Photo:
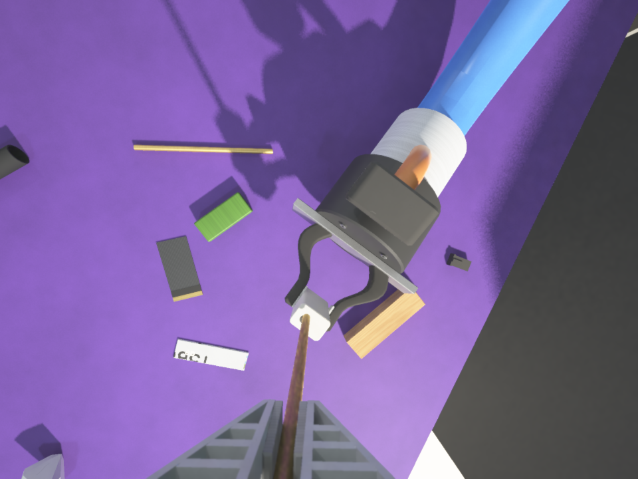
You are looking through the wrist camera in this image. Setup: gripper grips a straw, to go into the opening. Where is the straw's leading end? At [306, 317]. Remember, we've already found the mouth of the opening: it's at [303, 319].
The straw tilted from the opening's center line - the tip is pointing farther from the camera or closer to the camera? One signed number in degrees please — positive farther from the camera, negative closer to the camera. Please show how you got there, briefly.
If it were straight, the straw would be seen about 18° from end-on
It's seen about 18° from end-on
Its back end leans 18 - 18 = 0°
Final answer: 0
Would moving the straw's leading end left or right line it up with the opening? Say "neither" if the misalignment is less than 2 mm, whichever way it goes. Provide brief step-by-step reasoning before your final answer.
Tip at [306, 317], opening at [303, 319]
Gap along the axis ≈ 3.7 mm
Pushed straight in, it lands at [306, 315]
Its miss has a component of 2.3 px right
Scale that way ≈ 1.67 px/mm
Offset = 2.3 / 1.67 = 1.4 mm
Final answer: neither
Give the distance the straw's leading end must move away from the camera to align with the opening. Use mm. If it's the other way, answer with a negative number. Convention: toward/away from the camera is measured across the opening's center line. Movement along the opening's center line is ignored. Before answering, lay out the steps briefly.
Tip at [306, 317], opening at [303, 319]
Gap along the axis ≈ 3.7 mm
Pushed straight in, it lands at [306, 315]
Its miss has a component of 4.5 px closer to the camera
Scale that way ≈ 1.64 px/mm
Offset = 4.5 / 1.64 = 2.7 mm
Final answer: 2.7
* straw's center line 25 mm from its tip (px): [304, 333]
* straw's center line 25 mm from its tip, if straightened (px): [304, 333]
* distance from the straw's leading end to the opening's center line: 3.1 mm
